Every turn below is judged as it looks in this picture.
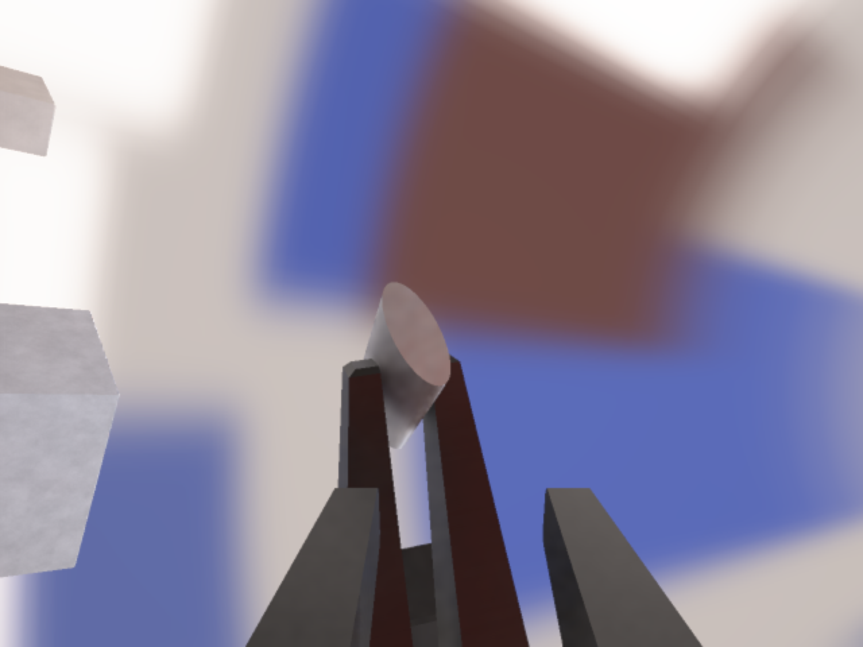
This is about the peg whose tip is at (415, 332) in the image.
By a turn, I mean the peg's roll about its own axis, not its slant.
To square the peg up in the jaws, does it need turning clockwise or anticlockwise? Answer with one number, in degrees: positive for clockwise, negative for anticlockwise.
15
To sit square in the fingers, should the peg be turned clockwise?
Yes
